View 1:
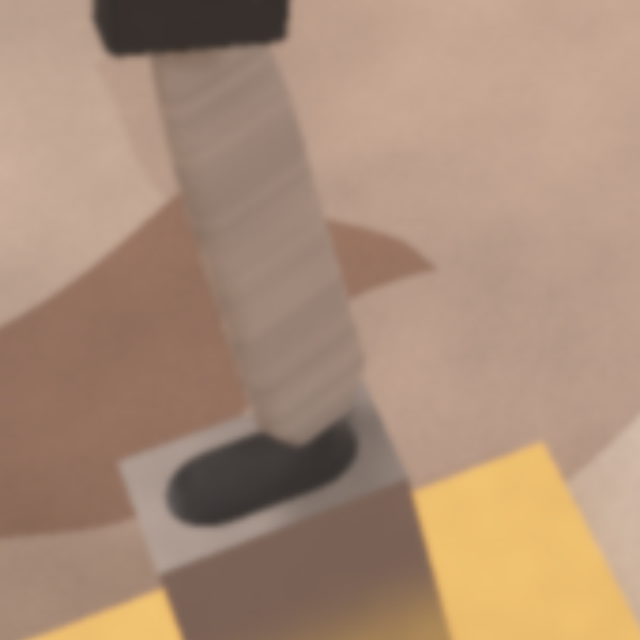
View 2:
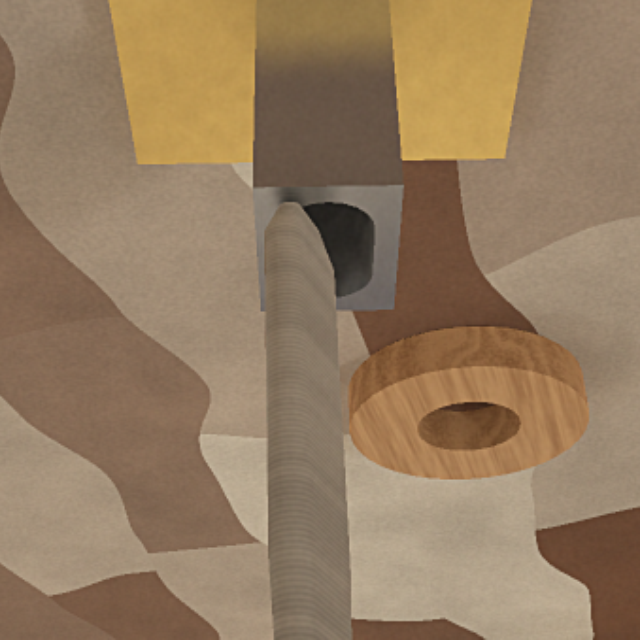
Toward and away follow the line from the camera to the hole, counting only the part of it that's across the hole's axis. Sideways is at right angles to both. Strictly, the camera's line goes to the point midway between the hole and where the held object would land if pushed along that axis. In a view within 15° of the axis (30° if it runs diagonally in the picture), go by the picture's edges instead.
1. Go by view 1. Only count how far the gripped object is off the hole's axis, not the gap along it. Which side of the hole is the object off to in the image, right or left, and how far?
Right, 6 mm
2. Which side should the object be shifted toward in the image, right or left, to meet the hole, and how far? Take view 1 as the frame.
Left, 6 mm
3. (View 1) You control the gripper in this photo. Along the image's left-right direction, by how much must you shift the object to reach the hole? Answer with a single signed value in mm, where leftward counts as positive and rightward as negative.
+6 mm
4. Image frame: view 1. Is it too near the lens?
No
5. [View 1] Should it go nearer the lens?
Yes
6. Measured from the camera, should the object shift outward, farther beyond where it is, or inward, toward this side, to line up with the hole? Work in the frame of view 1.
Inward
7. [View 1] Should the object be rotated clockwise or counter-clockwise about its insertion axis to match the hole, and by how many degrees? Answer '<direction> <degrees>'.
clockwise 22
